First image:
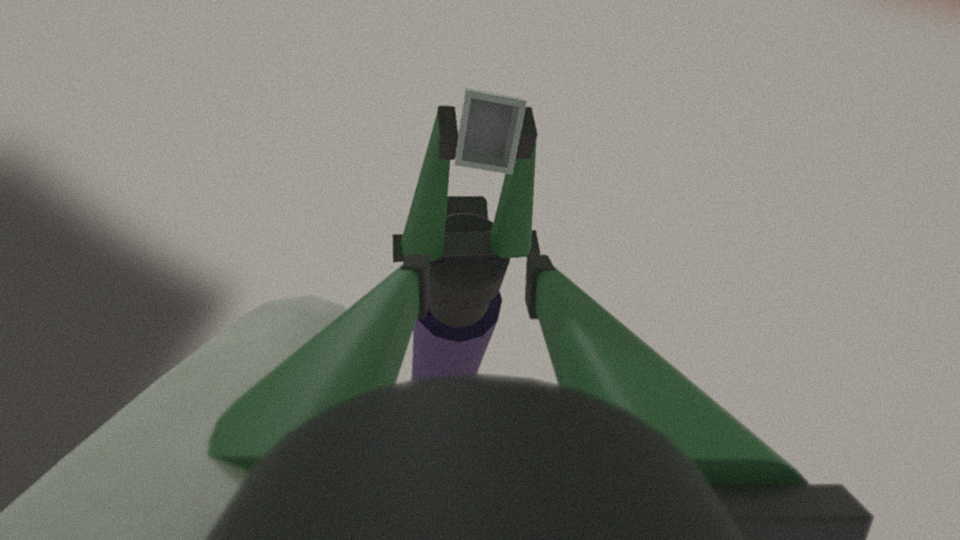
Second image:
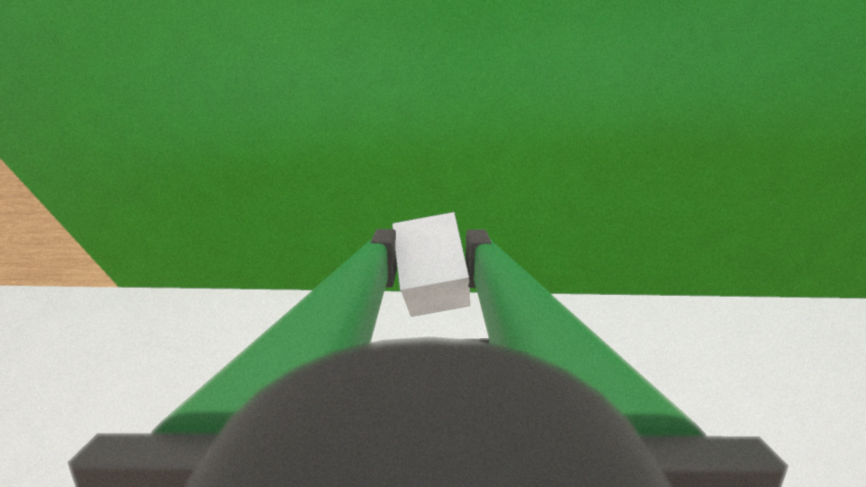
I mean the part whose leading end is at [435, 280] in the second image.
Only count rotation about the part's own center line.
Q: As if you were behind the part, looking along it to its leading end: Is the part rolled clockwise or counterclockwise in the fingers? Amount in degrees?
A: 9 deg counterclockwise

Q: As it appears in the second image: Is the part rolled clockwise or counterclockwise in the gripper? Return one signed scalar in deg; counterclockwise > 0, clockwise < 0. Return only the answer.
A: 9

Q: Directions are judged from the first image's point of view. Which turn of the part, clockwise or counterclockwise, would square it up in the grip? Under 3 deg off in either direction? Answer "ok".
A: counterclockwise
